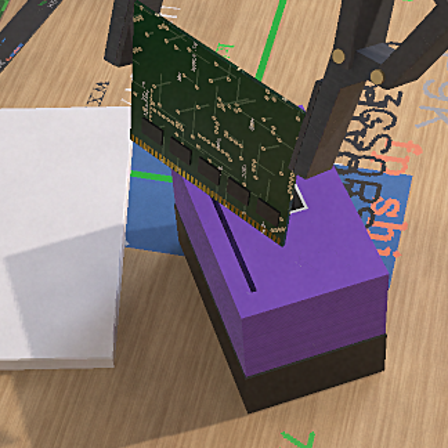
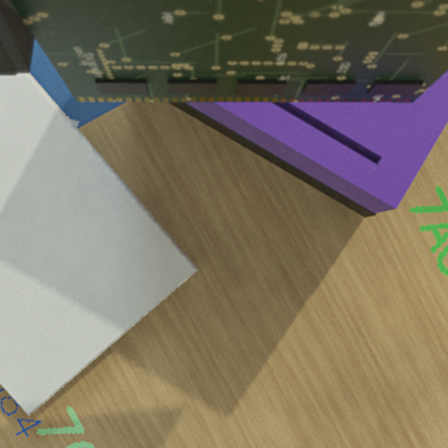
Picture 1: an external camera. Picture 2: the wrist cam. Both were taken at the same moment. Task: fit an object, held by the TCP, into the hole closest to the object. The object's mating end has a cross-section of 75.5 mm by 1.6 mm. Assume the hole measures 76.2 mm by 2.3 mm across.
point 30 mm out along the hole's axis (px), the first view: (218, 166)
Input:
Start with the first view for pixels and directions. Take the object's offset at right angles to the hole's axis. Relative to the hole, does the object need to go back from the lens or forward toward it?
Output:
Back from the lens, 5.3 mm.
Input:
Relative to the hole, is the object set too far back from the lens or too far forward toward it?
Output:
Too far forward toward the lens, 5.3 mm.
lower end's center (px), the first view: (205, 191)
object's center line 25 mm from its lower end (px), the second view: (256, 63)
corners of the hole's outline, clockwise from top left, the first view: (191, 152), (196, 151), (256, 288), (250, 290)
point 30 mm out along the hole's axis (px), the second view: (246, 56)
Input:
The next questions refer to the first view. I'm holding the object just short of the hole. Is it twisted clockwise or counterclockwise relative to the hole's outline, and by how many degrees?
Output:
Counterclockwise, 31 degrees.
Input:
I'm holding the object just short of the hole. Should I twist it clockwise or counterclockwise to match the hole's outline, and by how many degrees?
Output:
Clockwise, 31 degrees.
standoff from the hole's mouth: 22.7 mm
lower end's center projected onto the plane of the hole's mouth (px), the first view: (209, 229)
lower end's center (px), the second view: (248, 98)
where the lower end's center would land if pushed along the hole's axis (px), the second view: (251, 115)
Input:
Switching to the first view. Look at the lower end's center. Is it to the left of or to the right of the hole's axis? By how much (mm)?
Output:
5.4 mm left
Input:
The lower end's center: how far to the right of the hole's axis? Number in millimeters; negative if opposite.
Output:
-5.4
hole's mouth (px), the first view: (222, 218)
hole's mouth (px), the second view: (251, 85)
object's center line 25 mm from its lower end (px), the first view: (210, 146)
